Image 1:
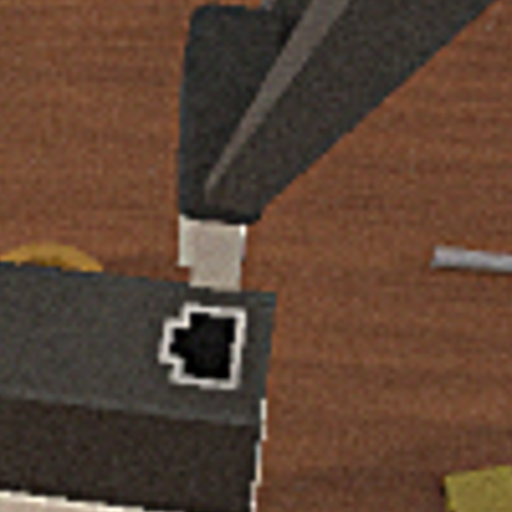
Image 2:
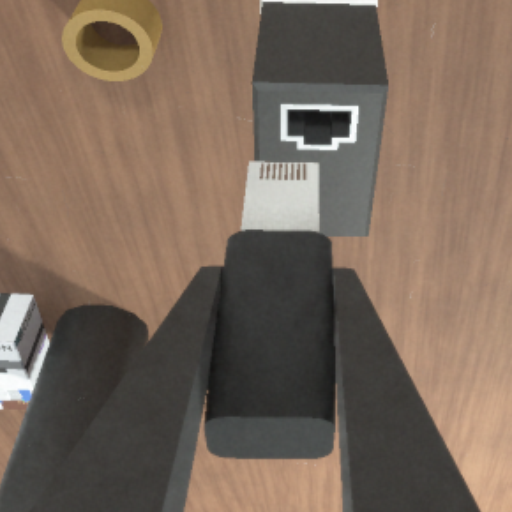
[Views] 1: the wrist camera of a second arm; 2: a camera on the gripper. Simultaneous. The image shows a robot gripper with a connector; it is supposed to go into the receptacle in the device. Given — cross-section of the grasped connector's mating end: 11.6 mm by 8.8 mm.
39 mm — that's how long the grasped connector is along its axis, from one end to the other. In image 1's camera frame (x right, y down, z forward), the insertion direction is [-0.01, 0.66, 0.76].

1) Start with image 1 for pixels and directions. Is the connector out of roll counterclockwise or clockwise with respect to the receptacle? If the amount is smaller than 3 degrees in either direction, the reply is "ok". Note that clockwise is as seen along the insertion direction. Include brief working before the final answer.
Across its tip, its midline runs from (187, 254) to (249, 261)
Matched to the receptacle, that would run from (187, 254) to (249, 261)
So it's rolled about 0°
So: ok

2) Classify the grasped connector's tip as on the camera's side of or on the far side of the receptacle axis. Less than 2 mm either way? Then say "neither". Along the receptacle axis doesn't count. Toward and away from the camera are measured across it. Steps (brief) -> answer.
Image 1: tip at (218, 258), receptacle at (209, 346)
Image 2: tip at (283, 174), receptacle at (318, 123)
Let g be the gap along the axis, d the offset away from image 1's camera, and s the offset to the right in image 1
s ≈ 0.5 mm
In image 1 it looks 12.4 mm out along the axis: 0.61 g + 0.79 d = 12.4
In image 2 it looks -6.0 mm across the axis (right is positive): -1.0 d - 0.02 s = -6.0
Solving: g = 12.6 mm, d = 6.0 mm
So: Far side
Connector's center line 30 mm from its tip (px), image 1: (228, 101)
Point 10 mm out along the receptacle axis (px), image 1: (212, 302)
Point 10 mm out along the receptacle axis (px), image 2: (319, 164)
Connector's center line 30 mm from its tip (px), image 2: (274, 355)
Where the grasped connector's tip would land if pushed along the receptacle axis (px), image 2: (286, 122)
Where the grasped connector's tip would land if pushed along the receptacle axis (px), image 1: (215, 313)
